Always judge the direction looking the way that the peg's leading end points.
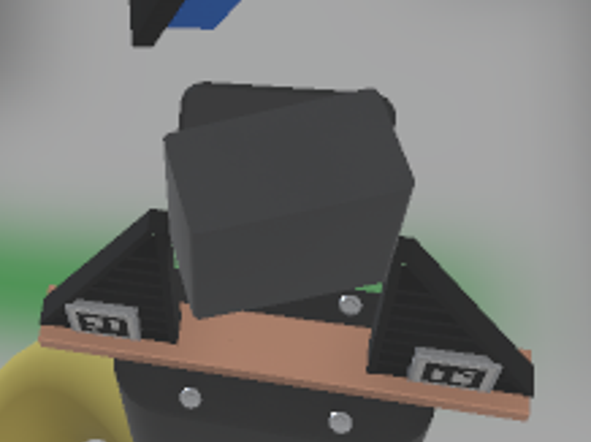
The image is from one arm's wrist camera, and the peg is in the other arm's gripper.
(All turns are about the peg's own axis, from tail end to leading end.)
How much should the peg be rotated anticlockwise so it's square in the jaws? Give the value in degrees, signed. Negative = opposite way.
+22
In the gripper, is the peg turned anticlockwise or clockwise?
Clockwise
